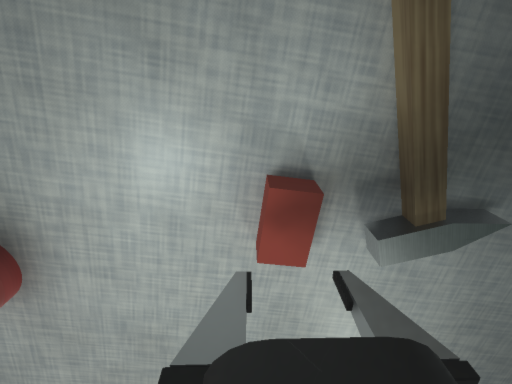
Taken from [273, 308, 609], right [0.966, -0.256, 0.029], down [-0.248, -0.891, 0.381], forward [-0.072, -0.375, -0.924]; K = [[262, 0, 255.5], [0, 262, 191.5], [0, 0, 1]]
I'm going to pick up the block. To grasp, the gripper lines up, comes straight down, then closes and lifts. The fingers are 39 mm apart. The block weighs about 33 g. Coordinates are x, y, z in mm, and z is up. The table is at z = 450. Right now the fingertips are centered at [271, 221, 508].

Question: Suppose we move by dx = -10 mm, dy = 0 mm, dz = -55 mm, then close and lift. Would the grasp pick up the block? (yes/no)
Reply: no

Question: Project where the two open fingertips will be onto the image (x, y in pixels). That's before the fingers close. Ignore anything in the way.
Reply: [236, 223] and [294, 223]

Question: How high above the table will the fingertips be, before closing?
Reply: 3 mm
